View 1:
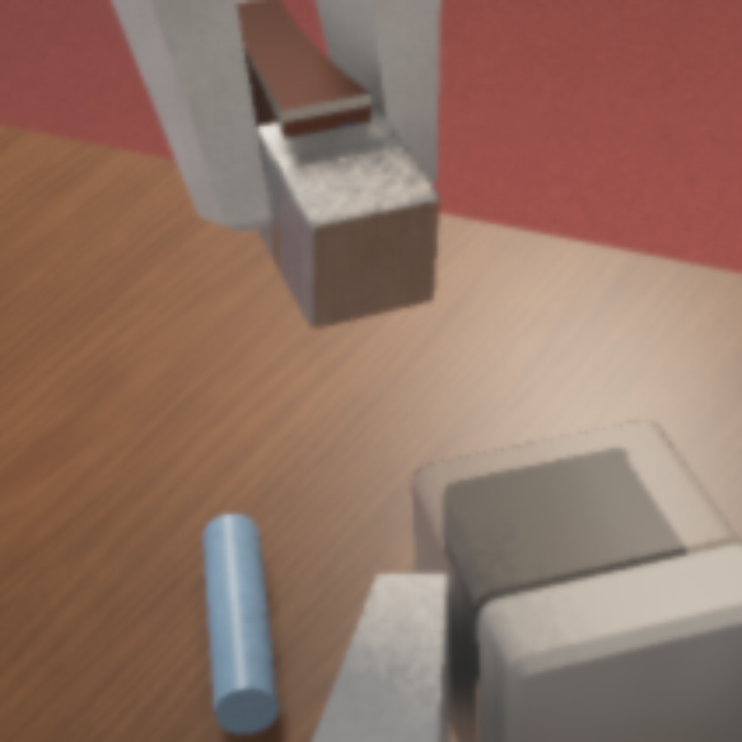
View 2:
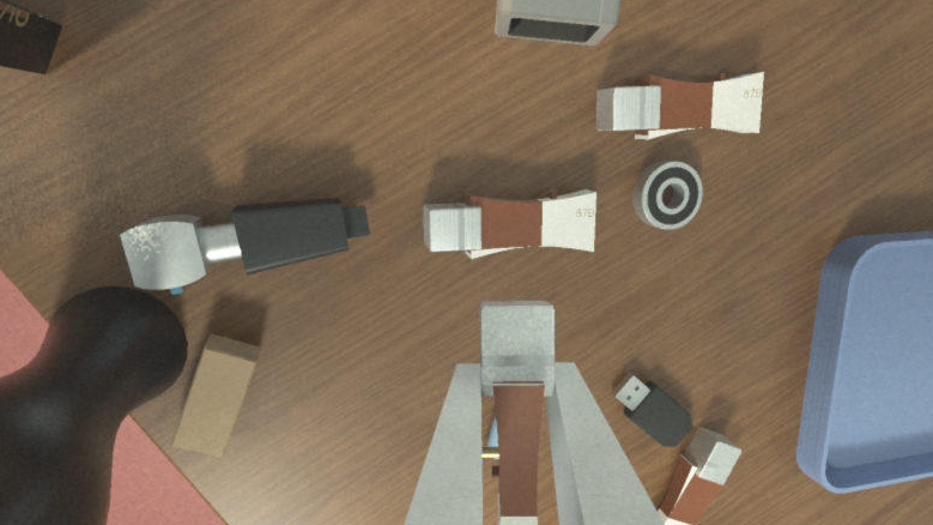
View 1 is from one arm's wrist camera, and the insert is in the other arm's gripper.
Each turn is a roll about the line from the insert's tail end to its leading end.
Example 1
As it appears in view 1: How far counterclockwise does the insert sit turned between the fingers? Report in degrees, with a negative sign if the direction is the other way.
-1
